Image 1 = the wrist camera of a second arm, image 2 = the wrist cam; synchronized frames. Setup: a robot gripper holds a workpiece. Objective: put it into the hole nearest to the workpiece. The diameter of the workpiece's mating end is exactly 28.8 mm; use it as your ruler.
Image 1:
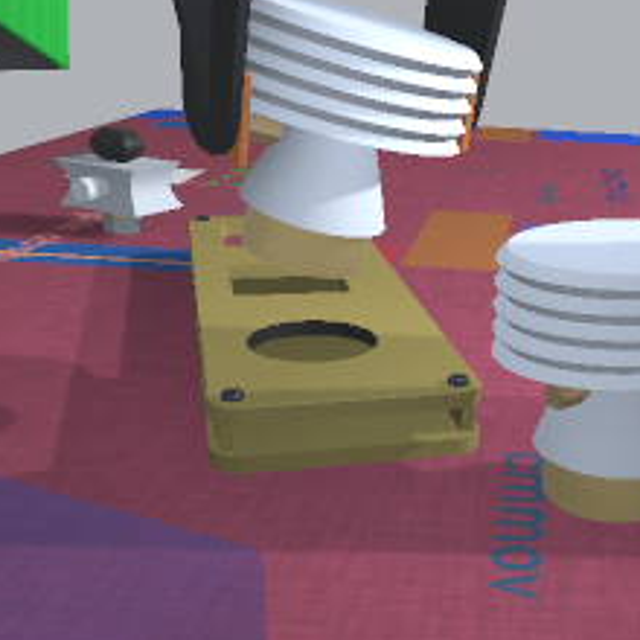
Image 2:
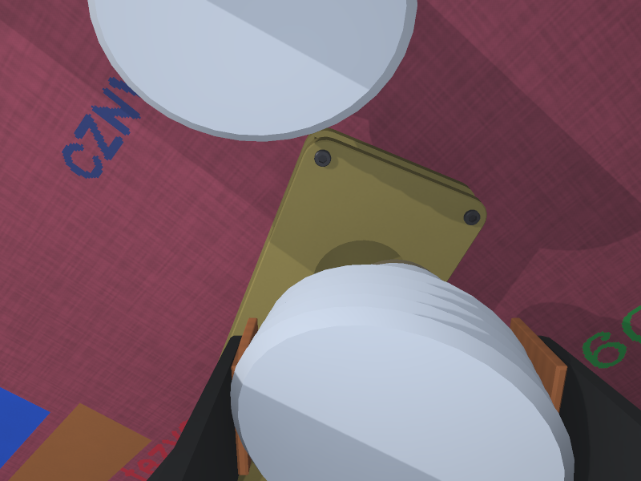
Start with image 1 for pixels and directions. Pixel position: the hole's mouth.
(312, 340)
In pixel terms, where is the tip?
(301, 254)
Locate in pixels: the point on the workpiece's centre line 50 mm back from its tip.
(353, 40)
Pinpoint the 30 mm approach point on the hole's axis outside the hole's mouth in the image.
(310, 222)
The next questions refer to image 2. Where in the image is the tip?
(395, 306)
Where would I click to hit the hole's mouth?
(360, 282)
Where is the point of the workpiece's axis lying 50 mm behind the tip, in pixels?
(393, 431)
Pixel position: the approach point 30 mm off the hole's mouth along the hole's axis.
(369, 342)
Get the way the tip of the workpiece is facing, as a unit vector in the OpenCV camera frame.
[0.17, -0.29, 0.94]
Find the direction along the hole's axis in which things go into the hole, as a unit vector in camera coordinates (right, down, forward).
[0.00, -0.47, 0.88]
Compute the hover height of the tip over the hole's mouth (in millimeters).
25 mm
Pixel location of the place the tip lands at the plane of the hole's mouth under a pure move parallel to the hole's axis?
(383, 260)
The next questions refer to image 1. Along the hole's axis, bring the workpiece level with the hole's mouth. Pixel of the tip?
(304, 355)
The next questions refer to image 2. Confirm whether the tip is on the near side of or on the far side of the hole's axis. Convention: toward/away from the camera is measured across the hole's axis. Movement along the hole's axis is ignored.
near side
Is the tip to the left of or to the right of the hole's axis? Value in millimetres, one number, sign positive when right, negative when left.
9
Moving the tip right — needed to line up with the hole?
no
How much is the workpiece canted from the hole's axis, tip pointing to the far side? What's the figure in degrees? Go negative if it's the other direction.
13
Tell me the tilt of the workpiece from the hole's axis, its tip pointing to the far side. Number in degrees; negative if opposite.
13
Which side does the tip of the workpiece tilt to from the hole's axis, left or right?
right
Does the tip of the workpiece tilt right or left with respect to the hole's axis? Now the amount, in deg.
right, 7°
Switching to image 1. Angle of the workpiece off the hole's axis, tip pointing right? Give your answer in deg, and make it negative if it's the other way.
-14
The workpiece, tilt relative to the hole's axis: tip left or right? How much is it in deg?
left, 14°
